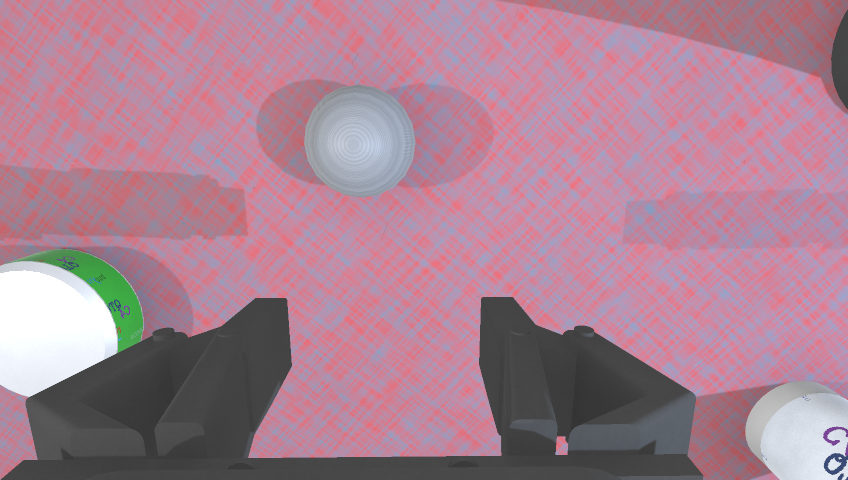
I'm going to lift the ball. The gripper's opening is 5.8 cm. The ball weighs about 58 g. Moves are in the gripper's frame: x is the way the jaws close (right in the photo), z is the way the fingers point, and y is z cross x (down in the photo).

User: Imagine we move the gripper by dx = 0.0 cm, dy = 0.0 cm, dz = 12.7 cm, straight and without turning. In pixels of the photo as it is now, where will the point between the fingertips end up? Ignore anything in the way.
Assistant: [399, 237]

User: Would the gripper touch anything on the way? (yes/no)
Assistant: no

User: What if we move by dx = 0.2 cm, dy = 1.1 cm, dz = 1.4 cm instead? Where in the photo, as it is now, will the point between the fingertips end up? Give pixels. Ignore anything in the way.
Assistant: [393, 345]

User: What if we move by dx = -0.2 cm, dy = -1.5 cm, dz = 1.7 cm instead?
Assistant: [380, 269]

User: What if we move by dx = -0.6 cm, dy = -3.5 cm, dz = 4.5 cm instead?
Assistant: [374, 197]

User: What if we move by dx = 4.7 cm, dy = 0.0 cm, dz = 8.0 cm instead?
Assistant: [496, 260]
